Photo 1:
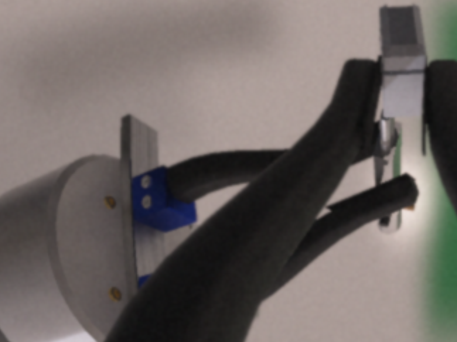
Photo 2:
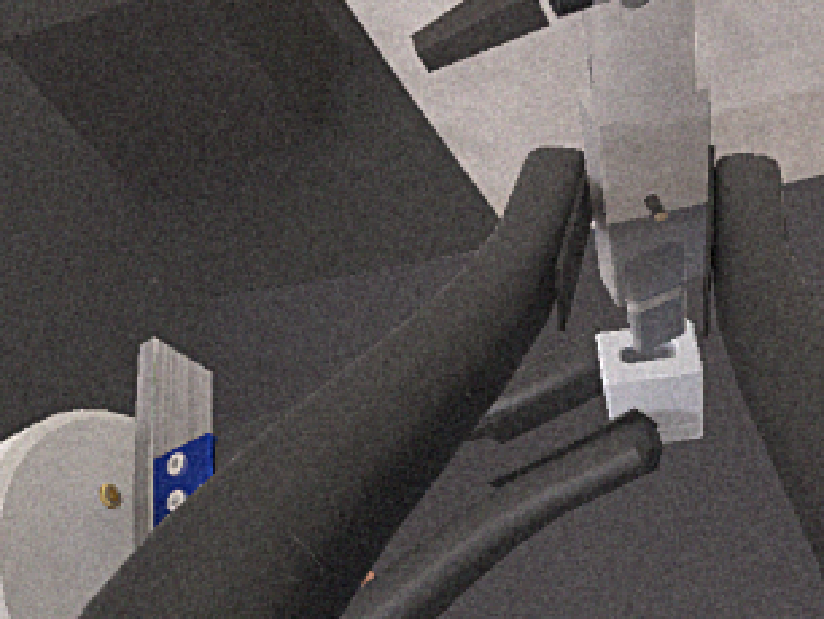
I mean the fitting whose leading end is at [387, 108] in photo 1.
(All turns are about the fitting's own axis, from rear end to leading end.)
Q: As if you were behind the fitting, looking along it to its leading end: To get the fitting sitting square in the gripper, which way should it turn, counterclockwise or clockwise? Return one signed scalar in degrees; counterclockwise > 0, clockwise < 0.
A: -30
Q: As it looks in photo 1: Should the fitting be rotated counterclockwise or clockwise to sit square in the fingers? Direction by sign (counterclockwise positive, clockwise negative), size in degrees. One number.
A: 30
